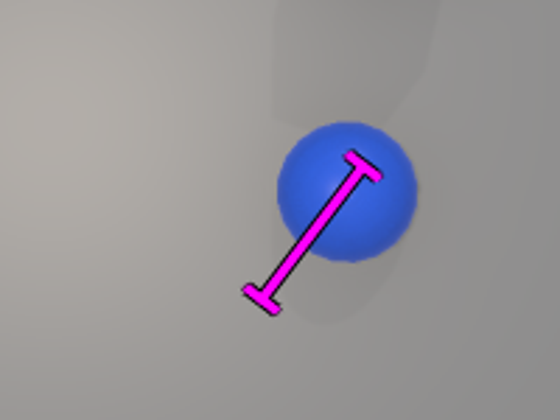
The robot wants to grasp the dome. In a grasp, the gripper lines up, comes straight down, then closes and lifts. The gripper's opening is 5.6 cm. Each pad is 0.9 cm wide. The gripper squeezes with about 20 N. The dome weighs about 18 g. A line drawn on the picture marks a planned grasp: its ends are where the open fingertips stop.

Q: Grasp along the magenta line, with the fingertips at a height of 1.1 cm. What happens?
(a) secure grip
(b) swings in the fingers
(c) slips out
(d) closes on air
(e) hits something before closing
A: e
